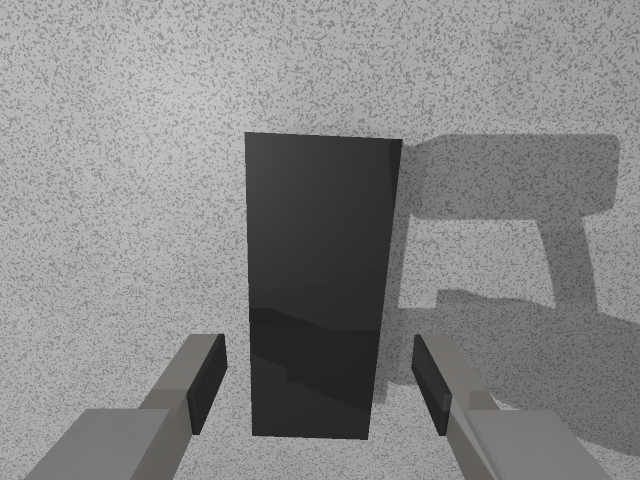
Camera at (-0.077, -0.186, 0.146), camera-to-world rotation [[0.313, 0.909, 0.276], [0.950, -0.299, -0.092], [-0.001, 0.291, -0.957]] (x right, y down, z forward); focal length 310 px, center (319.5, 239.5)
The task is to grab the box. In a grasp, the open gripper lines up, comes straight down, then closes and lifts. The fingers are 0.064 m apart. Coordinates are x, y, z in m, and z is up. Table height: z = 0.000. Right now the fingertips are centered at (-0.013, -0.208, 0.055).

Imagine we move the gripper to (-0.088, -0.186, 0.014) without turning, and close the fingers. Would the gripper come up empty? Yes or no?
Yes

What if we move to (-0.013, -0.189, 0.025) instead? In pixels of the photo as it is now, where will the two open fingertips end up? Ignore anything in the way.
(285, 294) and (433, 295)
